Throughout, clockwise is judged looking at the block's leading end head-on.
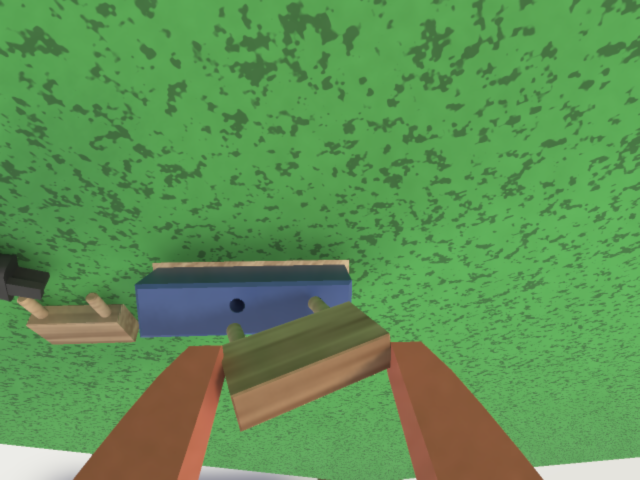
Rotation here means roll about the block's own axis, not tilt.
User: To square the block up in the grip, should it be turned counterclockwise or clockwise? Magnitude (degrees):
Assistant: Counterclockwise, 10 deg

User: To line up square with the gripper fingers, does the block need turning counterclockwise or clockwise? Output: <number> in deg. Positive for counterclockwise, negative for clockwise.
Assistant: 10
